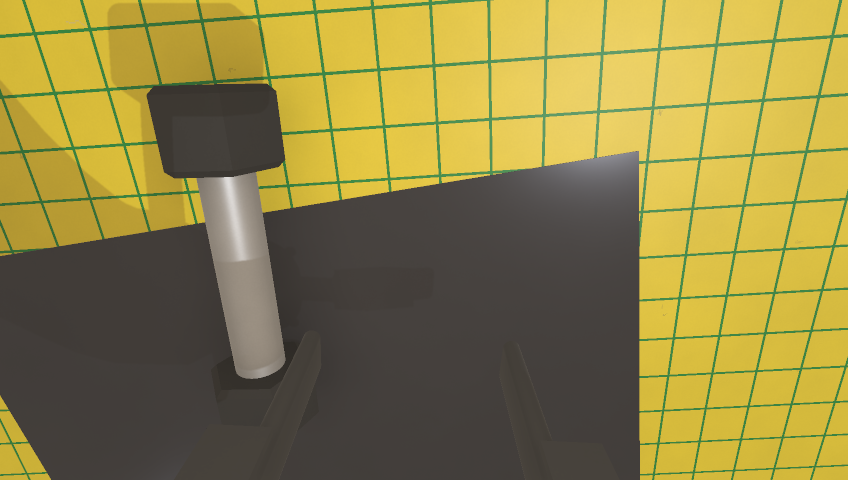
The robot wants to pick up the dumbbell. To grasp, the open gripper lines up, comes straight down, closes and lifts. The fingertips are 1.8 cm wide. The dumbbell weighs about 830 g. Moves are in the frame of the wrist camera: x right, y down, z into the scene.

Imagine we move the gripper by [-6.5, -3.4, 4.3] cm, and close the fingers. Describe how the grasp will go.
It's held firmly, and lifts cleanly.
